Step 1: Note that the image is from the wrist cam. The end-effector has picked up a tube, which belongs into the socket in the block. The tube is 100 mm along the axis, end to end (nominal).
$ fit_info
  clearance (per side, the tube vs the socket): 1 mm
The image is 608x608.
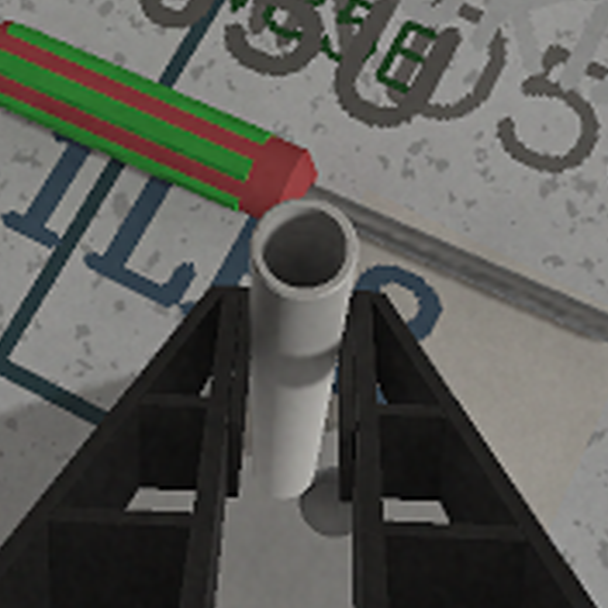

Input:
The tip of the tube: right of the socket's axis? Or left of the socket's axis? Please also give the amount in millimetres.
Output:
Left, 8.2 mm
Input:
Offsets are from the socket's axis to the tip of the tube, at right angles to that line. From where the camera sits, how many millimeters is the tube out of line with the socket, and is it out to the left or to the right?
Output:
8.2 mm, to the left
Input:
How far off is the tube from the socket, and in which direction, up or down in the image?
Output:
1.0 mm up
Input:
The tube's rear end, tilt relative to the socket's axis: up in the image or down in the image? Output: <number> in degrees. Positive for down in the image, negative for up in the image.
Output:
1
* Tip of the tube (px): [283, 466]
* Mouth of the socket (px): [334, 501]
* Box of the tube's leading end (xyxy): [252, 435, 314, 498]
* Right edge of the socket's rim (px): [369, 501]
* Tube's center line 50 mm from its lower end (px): [291, 385]
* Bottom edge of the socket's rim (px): [334, 537]
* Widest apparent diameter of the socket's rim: 71 px
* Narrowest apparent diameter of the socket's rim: 69 px
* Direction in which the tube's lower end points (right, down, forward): [-0.03, 0.36, 0.93]
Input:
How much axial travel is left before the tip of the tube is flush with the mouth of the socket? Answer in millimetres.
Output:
Can't tell exactly when looking along the axis: roughly 2 to 28 mm. A look from the side would settle it.
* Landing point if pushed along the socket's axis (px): [283, 495]
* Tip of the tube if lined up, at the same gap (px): [339, 473]
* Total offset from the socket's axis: 8.3 mm
